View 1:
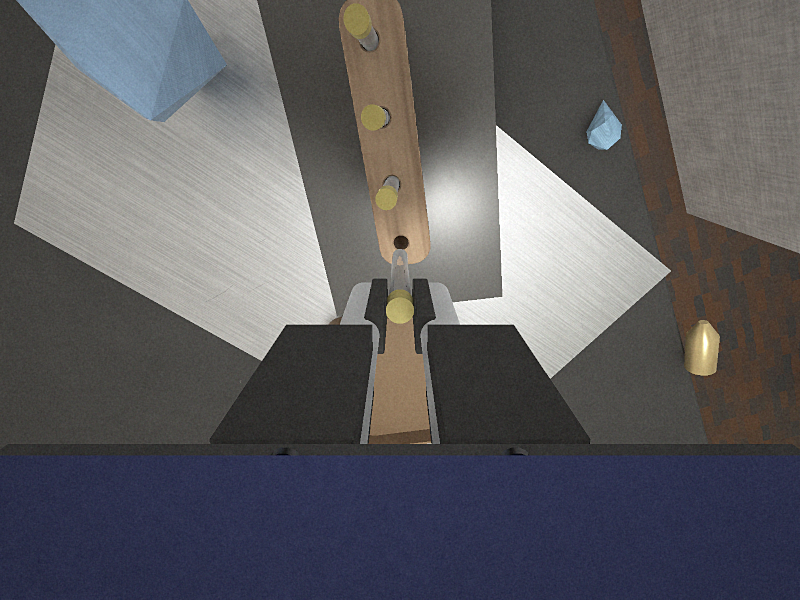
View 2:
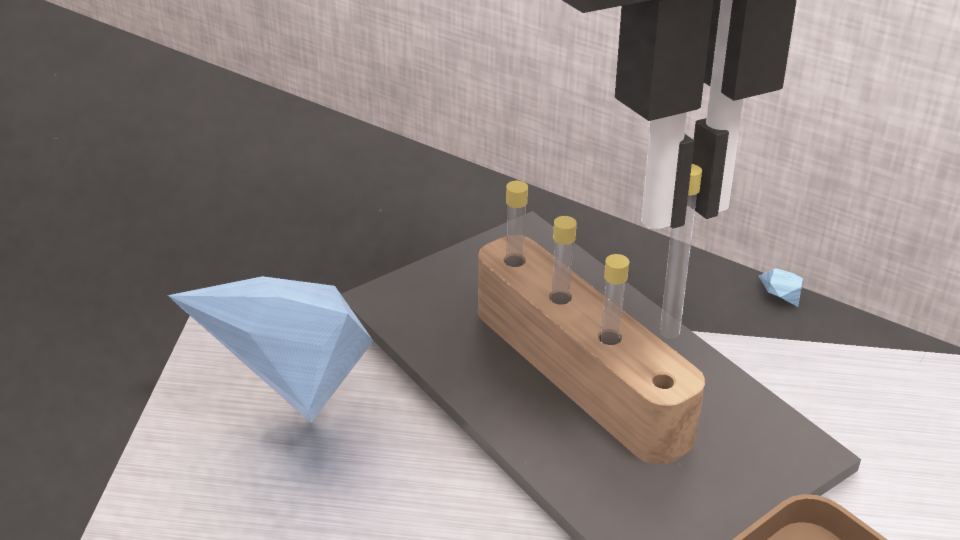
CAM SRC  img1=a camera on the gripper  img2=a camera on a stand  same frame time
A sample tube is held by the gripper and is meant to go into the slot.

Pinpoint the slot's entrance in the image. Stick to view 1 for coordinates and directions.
(401, 243)
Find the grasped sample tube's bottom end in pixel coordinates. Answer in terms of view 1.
(399, 256)
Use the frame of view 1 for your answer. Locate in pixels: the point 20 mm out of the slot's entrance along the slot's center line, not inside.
(399, 253)
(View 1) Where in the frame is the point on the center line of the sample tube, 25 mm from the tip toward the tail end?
(399, 268)
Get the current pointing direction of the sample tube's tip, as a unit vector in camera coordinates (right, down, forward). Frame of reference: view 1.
[0.00, -0.36, 0.93]
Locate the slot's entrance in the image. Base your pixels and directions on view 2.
(663, 380)
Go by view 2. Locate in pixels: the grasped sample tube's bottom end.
(669, 333)
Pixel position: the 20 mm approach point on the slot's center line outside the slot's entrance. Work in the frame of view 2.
(668, 346)
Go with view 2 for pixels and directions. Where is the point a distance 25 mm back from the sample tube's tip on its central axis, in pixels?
(675, 285)
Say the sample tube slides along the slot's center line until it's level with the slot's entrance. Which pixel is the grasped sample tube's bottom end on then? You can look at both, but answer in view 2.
(663, 378)
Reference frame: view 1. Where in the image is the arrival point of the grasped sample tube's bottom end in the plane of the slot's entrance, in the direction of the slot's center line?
(401, 241)
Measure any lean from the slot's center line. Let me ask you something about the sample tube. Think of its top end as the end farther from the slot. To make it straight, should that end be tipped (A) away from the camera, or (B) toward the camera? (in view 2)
B
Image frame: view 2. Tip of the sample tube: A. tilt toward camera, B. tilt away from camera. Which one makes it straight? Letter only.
B
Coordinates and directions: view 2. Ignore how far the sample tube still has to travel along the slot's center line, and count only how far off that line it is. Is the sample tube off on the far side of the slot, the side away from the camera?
Yes
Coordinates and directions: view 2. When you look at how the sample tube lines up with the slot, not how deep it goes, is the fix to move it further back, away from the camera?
No
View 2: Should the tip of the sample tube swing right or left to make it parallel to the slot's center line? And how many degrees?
left, 1°
